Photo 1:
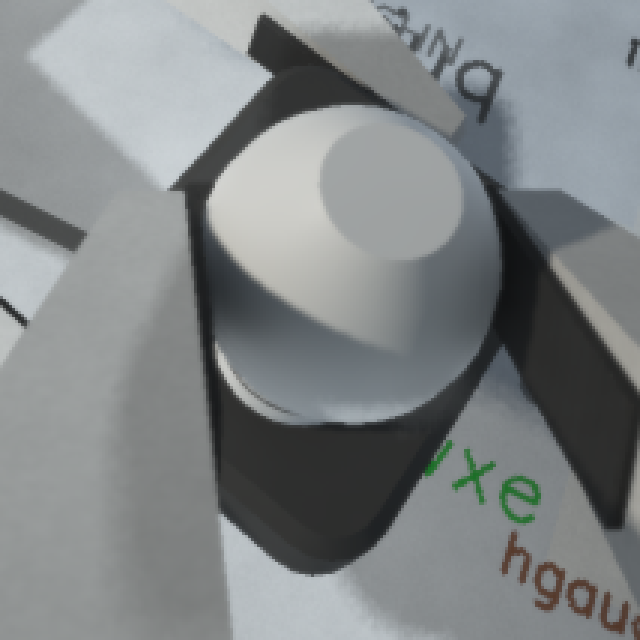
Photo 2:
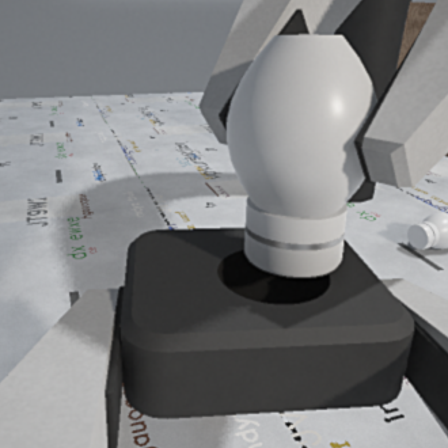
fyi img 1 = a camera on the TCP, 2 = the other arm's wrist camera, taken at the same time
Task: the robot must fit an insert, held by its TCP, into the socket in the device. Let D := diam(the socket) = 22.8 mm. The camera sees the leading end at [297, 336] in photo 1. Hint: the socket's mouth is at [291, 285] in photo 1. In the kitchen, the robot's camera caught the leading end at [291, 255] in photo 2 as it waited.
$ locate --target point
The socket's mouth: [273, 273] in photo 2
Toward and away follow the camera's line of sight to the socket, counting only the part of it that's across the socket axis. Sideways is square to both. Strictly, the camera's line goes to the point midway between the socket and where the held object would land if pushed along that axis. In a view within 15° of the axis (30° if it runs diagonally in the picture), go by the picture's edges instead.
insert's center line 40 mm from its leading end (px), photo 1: [378, 208]
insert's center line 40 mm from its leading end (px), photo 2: [305, 60]
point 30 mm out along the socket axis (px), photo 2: [284, 128]
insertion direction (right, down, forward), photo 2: [-0.01, 0.94, 0.34]
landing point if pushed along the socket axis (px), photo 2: [291, 261]
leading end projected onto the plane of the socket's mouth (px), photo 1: [295, 340]
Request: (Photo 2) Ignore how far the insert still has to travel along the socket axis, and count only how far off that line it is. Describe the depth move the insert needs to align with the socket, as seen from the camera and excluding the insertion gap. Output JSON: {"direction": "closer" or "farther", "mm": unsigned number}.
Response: {"direction": "closer", "mm": 5.7}
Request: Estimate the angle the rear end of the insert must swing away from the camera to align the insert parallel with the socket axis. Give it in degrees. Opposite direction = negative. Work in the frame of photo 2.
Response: -3
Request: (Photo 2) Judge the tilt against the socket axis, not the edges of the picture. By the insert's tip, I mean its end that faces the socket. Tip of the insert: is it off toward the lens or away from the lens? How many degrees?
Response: Toward the lens, 3°
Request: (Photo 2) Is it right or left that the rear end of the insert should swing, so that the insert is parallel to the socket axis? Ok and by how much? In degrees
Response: right, 1°
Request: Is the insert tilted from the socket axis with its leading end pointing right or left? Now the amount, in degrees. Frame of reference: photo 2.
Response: right, 1°
